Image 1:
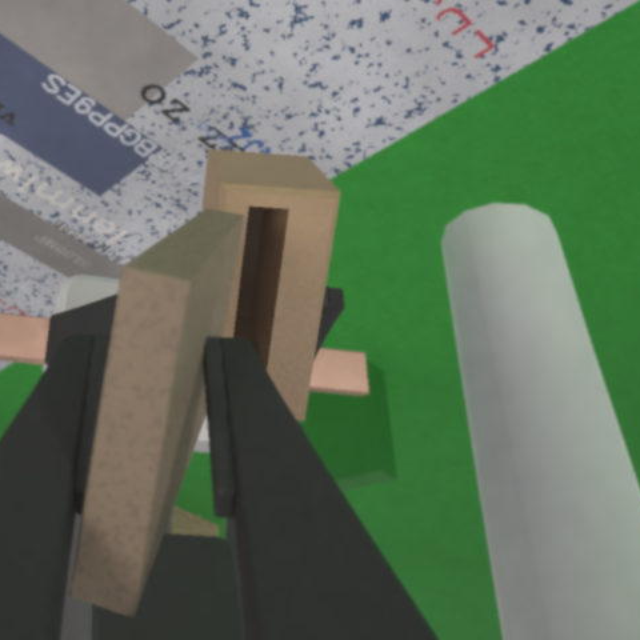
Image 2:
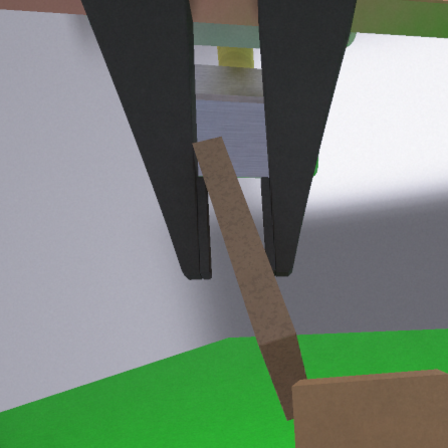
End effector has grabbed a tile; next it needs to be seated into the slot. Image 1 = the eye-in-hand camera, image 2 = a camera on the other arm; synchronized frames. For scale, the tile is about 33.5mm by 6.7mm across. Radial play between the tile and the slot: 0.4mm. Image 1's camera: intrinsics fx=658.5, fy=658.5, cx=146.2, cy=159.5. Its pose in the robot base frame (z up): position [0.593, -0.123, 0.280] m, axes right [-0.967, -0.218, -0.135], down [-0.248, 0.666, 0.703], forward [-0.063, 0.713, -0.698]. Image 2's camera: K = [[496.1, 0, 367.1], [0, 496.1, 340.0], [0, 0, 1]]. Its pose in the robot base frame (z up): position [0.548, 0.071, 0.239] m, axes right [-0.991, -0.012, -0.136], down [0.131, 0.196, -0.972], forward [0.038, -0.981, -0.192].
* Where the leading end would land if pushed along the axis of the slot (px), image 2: (293, 421)
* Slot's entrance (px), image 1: (258, 292)
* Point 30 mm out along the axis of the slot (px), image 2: (332, 278)
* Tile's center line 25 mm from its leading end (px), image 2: (258, 289)
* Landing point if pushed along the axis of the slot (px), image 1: (206, 284)
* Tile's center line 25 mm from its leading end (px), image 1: (185, 344)

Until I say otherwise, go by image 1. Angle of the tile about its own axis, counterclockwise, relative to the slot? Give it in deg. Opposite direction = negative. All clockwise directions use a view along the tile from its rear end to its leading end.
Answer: -4

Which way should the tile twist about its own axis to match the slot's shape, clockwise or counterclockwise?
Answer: Counterclockwise

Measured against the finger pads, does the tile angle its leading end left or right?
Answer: Right
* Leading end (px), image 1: (209, 302)
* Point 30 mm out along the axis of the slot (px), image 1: (290, 384)

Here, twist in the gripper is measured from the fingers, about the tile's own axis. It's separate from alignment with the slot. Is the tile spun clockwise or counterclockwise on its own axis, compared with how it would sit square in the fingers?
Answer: Clockwise

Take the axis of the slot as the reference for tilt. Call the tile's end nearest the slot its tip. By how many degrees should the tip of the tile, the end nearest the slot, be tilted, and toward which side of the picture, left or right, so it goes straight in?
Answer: 9° to the left

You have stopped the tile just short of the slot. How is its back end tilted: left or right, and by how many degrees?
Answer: Left, 9°
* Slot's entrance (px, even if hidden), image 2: (345, 415)
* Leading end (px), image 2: (291, 383)
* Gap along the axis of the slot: 8 mm

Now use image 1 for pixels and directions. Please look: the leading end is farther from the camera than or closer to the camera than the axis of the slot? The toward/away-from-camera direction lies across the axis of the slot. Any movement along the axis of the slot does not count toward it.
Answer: Closer

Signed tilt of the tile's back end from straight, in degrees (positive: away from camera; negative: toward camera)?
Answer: -16°

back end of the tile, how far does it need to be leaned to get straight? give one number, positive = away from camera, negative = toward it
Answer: +16°
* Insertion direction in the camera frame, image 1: [0.00, -0.26, 0.97]
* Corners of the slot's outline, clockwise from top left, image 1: (248, 205), (289, 208), (266, 372), (229, 369)
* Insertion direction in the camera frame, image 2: [0.11, 0.93, -0.34]
